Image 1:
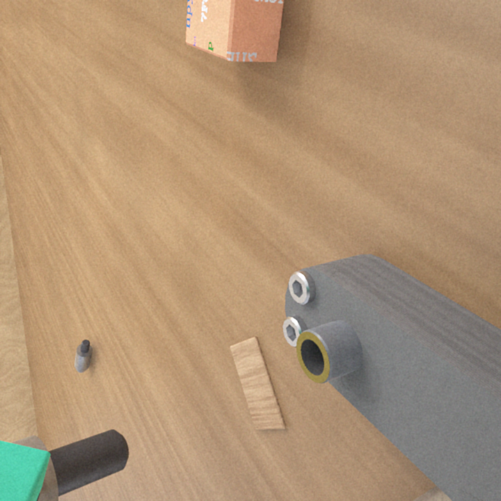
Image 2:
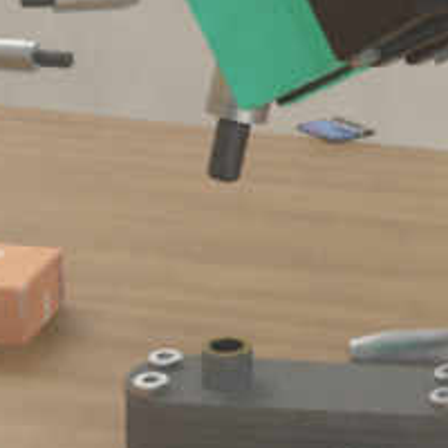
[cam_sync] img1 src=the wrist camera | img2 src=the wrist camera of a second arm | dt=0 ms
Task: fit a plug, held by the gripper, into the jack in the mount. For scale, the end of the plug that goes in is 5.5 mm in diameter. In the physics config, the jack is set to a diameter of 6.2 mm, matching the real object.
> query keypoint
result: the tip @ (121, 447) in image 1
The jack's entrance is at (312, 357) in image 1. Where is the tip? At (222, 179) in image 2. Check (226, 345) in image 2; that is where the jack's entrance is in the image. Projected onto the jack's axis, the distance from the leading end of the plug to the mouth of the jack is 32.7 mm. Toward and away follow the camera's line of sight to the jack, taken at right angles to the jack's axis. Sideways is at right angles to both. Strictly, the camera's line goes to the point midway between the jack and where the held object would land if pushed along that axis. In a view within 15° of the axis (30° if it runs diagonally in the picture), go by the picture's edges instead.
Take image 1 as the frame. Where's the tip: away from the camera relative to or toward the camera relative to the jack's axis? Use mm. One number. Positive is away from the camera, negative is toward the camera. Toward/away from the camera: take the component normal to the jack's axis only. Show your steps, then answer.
Image 1: tip at (121, 447), jack at (312, 357)
Image 2: tip at (222, 179), jack at (226, 345)
Let g be the gap along the axis, d the offset away from image 1's camera, and s the offset downward in image 1
s ≈ 2.6 mm
In image 1 it looks 28.8 mm out along the axis: 0.83 g + 0.55 d - 0.01 s = 28.8
In image 2 it looks 28.2 mm out along the axis: 0.91 g - 0.25 d - 0.33 s = 28.2
Solving: g = 32.8 mm, d = 3.0 mm
Final answer: 3.0
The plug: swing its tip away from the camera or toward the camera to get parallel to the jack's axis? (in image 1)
Toward
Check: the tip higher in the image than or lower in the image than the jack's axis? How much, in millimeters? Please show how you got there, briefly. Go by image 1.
Tip at (121, 447), jack at (312, 357)
Gap along the axis ≈ 32.7 mm
Pushed straight in, it lands at (309, 375)
Its miss has a component of 16.0 px down in the image
Scale that way ≈ 6.15 px/mm
Offset = 16.0 / 6.15 = 2.6 mm
Final answer: Lower, 2.6 mm
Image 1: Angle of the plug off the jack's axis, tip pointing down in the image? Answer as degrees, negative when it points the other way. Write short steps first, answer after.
Tip at (121, 447)
10 mm back along its center line: (48, 475)
If it were straight, that would be at (44, 477)
The difference has a component of 0.7 px up in the image
At about 8.39 px/mm, that's 0.7 / 8.39 = 0.1 mm
Its rear end leans asin(0.1 / 10) = 1° that way, so its tip points down in the image
Final answer: 1
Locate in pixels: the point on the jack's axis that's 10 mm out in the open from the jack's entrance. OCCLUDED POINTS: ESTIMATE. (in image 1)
(262, 375)
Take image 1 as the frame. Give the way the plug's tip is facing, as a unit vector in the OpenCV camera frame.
[0.72, -0.07, 0.69]
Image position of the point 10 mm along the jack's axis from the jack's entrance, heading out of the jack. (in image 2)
(226, 294)
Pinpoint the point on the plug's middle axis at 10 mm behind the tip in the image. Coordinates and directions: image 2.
(234, 122)
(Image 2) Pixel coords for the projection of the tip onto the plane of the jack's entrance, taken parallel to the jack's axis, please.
(222, 354)
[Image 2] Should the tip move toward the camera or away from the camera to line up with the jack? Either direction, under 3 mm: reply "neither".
Away
